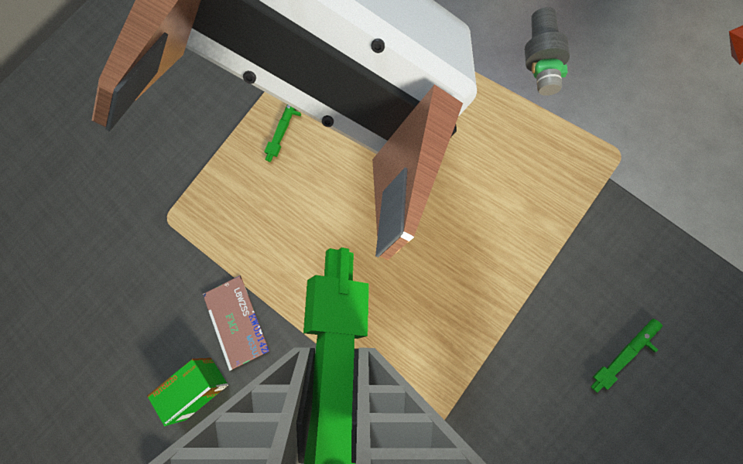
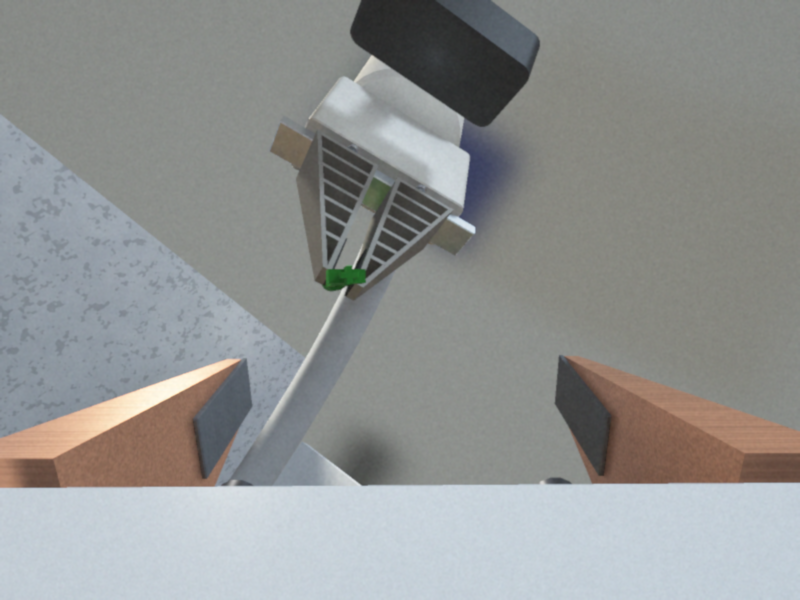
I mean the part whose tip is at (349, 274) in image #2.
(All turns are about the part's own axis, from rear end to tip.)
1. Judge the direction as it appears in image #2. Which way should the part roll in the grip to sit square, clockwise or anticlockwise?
clockwise
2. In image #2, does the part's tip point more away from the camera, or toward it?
toward
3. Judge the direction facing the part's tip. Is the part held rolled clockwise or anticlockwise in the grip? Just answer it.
anticlockwise
